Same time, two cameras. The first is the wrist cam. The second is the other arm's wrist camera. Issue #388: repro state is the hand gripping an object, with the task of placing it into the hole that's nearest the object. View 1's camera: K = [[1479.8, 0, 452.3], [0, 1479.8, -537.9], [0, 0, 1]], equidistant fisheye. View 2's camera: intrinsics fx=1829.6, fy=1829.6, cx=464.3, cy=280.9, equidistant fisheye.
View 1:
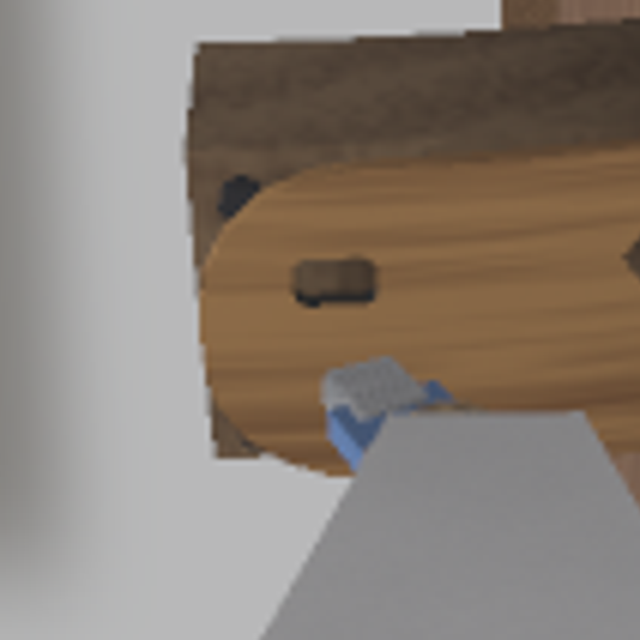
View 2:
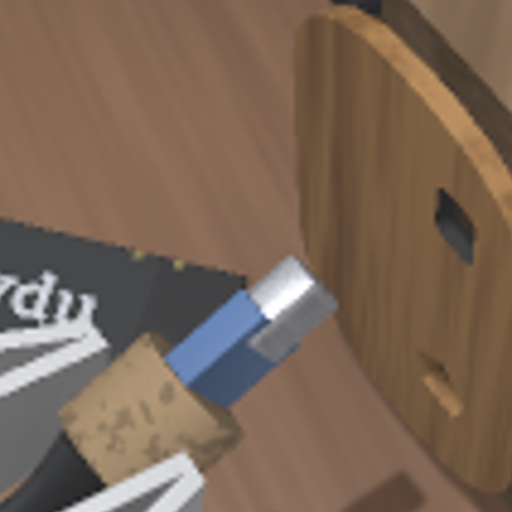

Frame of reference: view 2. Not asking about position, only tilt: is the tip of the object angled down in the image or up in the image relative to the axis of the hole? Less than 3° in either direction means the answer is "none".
up

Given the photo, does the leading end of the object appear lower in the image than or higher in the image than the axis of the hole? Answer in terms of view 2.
higher

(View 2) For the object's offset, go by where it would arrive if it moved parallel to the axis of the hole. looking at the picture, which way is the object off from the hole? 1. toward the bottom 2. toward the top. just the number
2

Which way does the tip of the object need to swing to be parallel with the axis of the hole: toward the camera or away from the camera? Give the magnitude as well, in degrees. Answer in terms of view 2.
away, 19°

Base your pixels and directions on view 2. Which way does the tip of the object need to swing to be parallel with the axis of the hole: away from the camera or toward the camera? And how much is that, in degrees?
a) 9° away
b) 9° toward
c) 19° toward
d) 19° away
d

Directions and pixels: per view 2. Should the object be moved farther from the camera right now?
No

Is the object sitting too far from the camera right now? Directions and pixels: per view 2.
Yes

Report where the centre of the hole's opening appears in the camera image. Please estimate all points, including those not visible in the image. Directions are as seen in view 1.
(335,282)

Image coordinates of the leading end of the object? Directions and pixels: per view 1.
(359,382)

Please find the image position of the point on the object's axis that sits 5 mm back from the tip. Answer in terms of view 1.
(380,407)

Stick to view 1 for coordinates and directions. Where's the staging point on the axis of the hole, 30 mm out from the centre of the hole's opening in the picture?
(353,451)

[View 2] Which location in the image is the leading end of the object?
(316,279)

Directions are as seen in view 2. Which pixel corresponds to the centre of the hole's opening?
(455,226)

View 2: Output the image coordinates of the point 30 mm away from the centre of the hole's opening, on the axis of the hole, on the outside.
(196,389)

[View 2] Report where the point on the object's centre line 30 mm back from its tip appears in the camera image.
(86,481)

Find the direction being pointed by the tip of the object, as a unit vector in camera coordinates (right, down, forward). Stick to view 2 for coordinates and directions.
[0.75, -0.66, 0.00]

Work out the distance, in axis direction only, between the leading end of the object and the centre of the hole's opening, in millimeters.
13.9 mm

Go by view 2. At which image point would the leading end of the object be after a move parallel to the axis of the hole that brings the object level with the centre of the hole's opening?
(431,207)

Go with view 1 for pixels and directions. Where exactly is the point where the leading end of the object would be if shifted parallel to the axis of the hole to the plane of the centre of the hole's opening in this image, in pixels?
(350,309)
